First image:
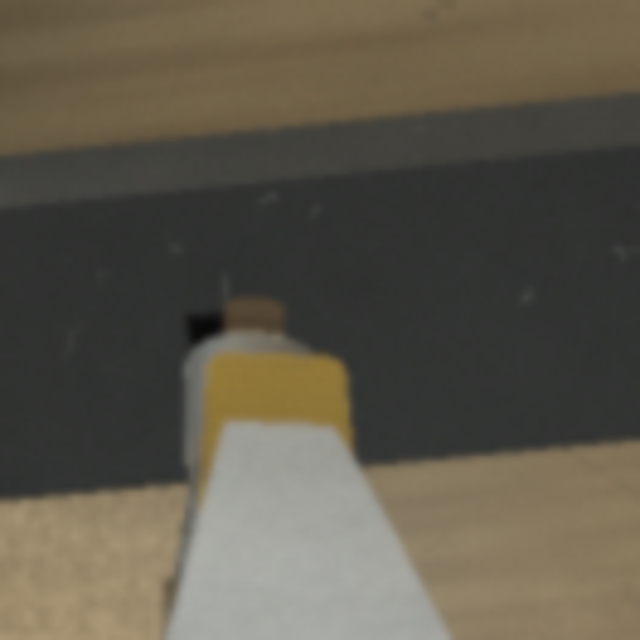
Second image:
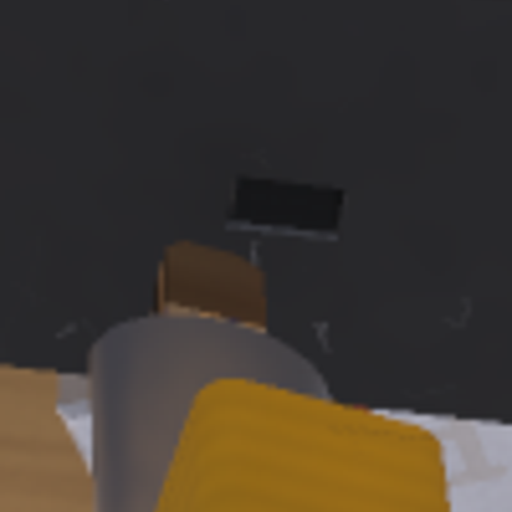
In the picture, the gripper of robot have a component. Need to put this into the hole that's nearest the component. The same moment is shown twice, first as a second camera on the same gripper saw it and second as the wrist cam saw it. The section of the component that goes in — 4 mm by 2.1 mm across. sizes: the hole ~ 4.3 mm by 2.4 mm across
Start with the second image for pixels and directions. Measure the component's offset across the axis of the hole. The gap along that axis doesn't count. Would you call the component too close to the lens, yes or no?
No
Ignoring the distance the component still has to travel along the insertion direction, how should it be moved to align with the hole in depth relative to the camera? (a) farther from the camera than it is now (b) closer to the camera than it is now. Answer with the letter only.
b
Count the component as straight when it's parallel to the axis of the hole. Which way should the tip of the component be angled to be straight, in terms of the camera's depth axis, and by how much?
Toward the camera, 14°
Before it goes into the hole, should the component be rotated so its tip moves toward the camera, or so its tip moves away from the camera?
It should be rotated so its tip moves toward the camera.
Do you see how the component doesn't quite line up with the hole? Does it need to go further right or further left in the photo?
It needs to go further right.
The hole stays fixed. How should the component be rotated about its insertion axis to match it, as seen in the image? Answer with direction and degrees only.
counterclockwise 9 degrees
